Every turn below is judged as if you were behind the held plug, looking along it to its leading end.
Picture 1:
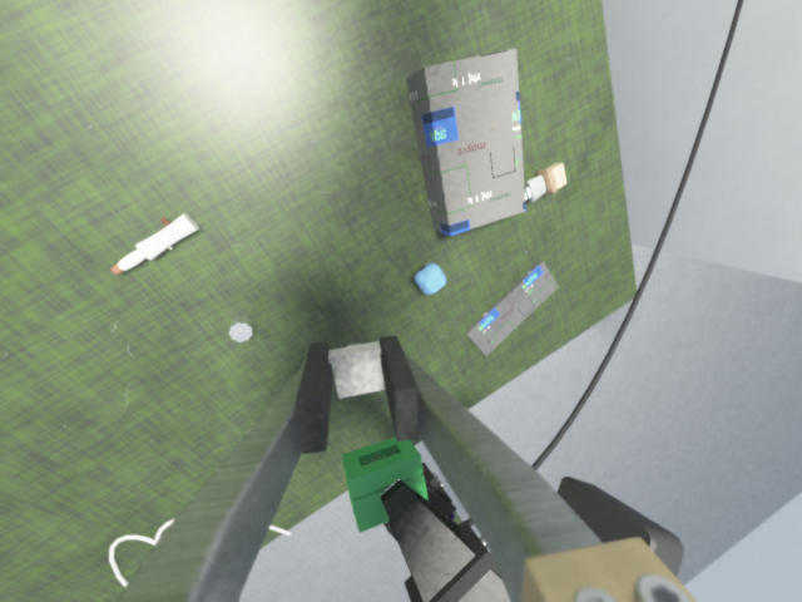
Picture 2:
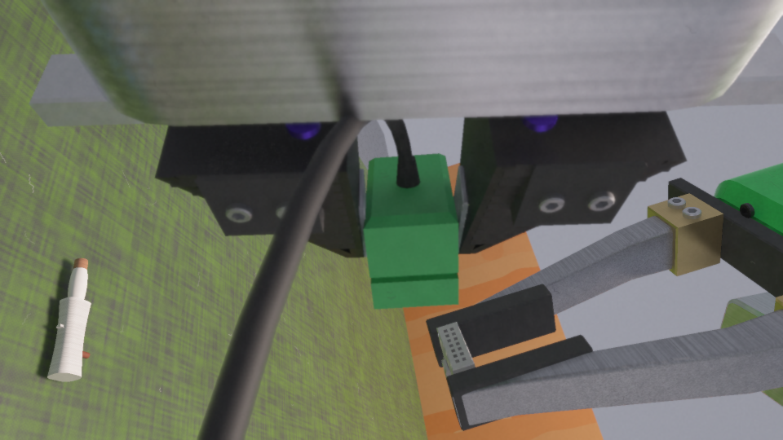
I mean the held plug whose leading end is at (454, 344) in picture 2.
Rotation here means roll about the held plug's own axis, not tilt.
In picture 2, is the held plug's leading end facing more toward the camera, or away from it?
toward
